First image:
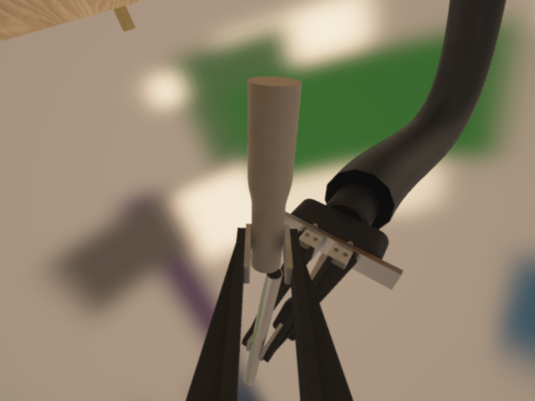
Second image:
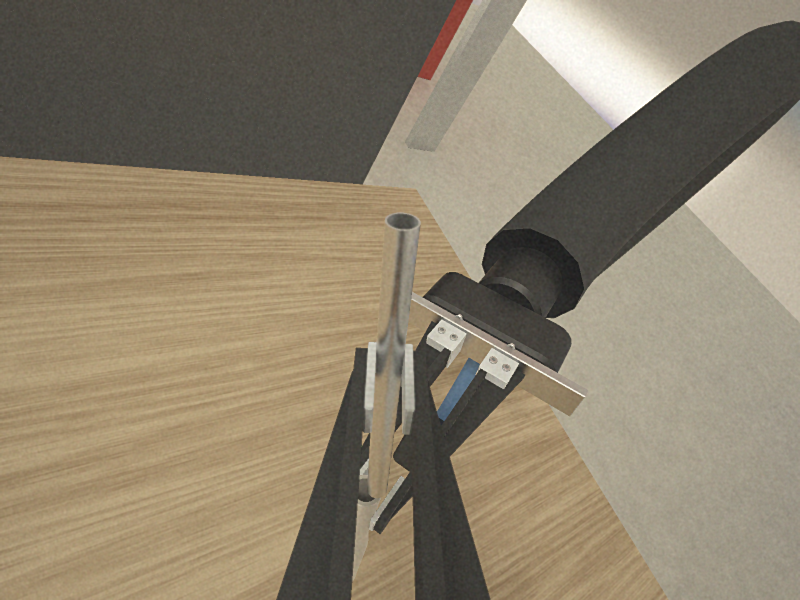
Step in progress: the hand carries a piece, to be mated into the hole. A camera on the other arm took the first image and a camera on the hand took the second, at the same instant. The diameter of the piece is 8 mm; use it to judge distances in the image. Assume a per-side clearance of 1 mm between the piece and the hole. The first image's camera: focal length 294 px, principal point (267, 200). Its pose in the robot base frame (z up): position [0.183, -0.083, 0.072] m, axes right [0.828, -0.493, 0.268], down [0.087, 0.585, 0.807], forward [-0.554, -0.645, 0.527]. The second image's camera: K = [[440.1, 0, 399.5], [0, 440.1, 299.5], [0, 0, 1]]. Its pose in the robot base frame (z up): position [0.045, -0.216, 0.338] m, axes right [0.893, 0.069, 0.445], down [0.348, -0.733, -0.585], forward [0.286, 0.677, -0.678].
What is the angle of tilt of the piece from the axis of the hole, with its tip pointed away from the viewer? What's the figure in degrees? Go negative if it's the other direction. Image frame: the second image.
4

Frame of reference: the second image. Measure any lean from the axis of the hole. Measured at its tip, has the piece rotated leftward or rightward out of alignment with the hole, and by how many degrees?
Rightward, 7°
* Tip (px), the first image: (274, 272)
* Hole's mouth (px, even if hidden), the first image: (265, 263)
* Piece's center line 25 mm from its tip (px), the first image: (267, 303)
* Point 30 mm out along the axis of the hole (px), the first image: (263, 306)
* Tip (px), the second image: (377, 488)
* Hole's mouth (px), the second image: (365, 490)
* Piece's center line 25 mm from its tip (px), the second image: (380, 453)
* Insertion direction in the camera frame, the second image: [-0.21, 0.77, 0.60]
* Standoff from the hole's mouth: 5.7 mm
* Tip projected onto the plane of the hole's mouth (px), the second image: (374, 495)
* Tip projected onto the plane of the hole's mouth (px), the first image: (275, 263)
